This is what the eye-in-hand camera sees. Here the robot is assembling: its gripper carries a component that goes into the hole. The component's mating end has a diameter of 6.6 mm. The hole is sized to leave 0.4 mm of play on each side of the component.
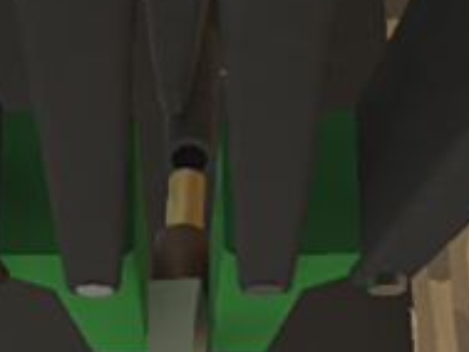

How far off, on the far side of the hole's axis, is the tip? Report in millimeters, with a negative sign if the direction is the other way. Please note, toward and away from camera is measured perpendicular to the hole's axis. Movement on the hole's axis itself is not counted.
-9.9
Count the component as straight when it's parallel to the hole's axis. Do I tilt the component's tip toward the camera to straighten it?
No.
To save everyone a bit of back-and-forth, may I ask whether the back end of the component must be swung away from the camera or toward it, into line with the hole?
Toward
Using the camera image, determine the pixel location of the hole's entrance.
(189, 159)
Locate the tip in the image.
(187, 179)
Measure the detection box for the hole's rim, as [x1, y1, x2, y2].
[171, 144, 208, 173]
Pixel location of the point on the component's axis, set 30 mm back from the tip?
(178, 325)
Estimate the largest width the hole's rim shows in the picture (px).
37 px
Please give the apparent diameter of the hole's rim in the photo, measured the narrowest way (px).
29 px
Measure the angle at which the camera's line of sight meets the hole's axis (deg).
40°
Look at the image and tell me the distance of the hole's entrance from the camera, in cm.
19.4 cm
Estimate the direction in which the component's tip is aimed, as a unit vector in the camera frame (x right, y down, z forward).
[0.05, -0.91, 0.41]
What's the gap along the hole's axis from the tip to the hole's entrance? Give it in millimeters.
17.6 mm
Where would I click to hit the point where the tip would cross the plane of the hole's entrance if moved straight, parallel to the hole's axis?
(189, 118)
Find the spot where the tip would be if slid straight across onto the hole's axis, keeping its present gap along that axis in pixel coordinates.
(187, 220)
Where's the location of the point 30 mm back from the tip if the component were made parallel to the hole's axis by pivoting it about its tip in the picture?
(182, 303)
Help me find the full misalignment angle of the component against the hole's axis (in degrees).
12°
